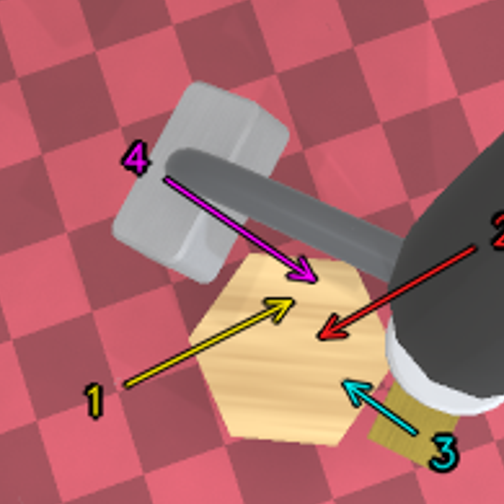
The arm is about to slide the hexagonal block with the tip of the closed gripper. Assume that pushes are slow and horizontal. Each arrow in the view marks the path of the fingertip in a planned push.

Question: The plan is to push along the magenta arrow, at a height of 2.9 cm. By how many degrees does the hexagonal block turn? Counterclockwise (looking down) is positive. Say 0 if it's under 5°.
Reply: -21
